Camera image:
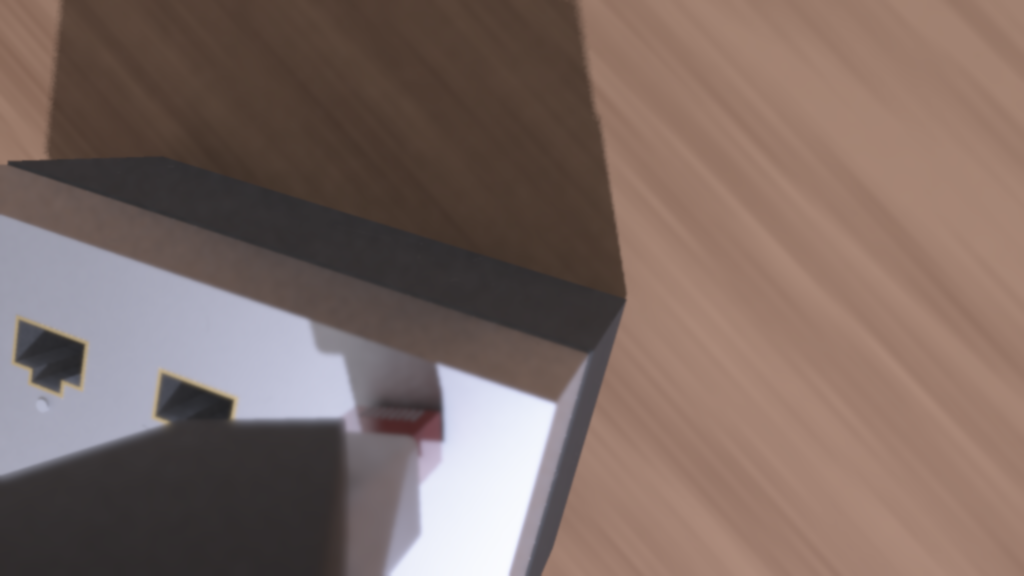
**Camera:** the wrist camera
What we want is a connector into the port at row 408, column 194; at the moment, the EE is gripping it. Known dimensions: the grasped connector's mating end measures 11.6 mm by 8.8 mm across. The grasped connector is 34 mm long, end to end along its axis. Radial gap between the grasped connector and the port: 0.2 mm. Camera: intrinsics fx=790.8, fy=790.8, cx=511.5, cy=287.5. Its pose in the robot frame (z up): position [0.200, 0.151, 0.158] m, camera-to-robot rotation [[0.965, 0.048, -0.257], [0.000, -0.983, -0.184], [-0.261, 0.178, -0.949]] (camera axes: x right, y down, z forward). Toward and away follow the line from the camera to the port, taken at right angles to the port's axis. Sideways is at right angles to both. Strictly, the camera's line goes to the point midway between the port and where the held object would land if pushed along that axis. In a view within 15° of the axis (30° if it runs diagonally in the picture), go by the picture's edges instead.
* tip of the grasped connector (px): [399, 432]
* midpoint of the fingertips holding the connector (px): [273, 528]
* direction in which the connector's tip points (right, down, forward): [0.27, -0.18, 0.95]
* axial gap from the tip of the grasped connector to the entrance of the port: 2 mm
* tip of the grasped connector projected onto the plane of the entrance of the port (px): [404, 428]
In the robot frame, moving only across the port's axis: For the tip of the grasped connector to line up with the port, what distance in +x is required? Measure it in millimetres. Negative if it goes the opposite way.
-32
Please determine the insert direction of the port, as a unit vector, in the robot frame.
[0.00, 0.00, -1.00]
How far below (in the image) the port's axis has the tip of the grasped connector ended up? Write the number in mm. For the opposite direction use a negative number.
18
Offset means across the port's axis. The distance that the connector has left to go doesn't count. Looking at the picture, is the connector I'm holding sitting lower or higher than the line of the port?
lower
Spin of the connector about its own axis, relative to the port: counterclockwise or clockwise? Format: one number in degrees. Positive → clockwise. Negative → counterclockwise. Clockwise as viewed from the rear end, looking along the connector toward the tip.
-16
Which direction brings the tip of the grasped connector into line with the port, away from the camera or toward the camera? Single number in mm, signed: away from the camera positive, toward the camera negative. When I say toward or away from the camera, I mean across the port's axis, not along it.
27
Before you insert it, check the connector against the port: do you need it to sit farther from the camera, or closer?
Farther
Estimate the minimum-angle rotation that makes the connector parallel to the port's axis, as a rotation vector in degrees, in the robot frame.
[0, 0, 0]
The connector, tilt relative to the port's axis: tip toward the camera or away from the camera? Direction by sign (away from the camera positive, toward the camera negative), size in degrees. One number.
0
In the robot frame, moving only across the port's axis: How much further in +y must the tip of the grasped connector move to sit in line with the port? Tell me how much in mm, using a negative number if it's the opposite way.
0
